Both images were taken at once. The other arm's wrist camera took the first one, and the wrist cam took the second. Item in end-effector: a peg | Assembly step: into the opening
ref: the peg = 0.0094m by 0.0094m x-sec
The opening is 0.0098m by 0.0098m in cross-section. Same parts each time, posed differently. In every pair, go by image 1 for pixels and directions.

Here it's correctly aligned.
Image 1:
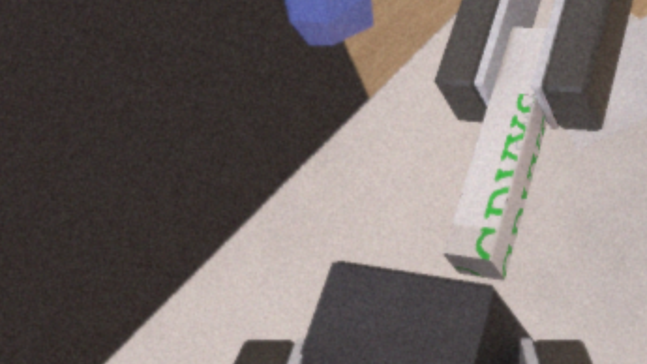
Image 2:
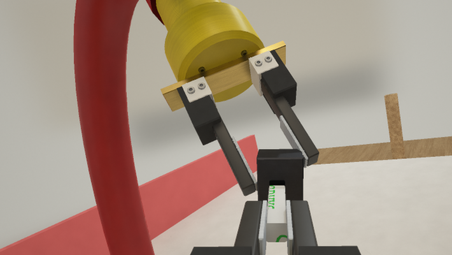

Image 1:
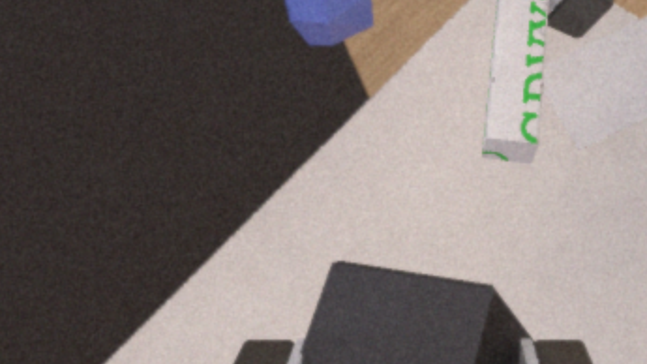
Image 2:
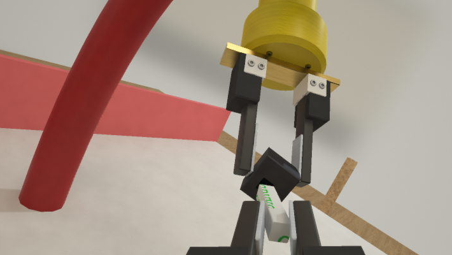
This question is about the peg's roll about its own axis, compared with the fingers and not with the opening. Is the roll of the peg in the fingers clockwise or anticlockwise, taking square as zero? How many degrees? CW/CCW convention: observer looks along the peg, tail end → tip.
clockwise, 15°
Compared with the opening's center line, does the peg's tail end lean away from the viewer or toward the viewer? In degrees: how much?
toward, 2°
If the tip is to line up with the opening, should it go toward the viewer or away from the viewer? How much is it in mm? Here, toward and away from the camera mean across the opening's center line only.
away, 7 mm
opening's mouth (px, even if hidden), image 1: (460, 314)
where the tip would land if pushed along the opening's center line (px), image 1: (465, 304)
